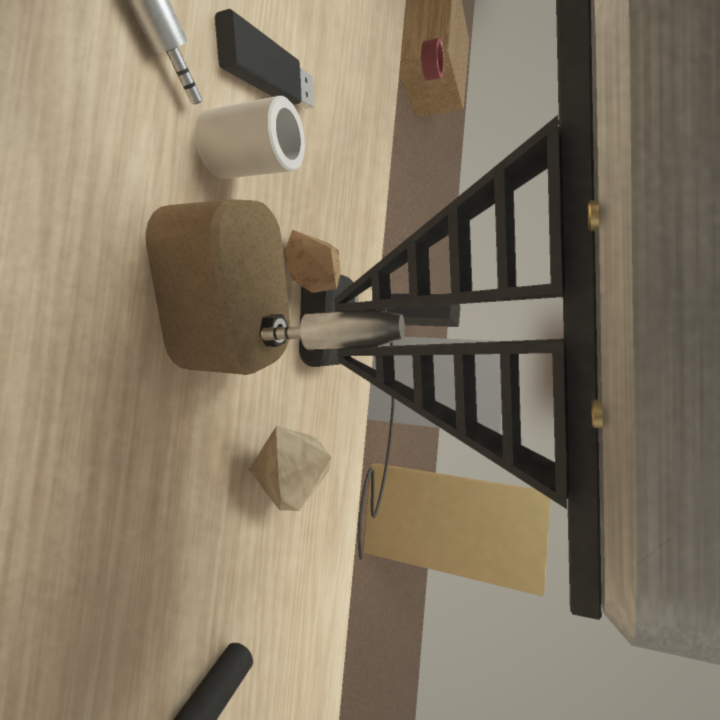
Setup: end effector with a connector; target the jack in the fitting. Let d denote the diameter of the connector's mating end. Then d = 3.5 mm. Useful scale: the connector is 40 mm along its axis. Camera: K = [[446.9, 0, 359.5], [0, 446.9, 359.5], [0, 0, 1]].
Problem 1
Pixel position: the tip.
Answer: (262, 334)
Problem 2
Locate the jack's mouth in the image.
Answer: (279, 330)
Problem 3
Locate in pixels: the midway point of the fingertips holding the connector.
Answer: (339, 330)
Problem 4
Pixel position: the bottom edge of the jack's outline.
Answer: (279, 337)
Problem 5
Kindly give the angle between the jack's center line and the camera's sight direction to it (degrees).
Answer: 57 deg
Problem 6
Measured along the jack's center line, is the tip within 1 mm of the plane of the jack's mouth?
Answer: yes
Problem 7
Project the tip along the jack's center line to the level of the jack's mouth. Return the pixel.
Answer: (261, 334)
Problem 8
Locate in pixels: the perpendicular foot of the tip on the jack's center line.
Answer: (280, 330)
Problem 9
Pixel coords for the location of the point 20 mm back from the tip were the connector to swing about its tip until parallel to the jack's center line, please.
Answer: (326, 337)
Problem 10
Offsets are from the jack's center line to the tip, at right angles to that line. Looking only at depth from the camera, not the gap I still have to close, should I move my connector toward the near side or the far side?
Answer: Toward the far side.
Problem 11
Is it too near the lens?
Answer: Yes
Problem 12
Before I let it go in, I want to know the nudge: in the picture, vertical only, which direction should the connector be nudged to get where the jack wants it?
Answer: Up
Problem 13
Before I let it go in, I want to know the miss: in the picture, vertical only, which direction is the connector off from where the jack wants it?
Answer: Down
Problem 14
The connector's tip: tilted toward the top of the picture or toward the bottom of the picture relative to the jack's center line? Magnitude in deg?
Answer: down, 5 deg
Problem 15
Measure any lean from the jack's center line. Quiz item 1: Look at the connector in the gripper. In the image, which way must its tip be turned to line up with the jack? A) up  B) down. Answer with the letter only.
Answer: A
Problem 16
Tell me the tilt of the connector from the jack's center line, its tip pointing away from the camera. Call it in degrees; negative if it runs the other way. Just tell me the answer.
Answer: -4
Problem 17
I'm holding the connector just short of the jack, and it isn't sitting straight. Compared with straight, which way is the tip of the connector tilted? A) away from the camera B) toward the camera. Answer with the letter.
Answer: B
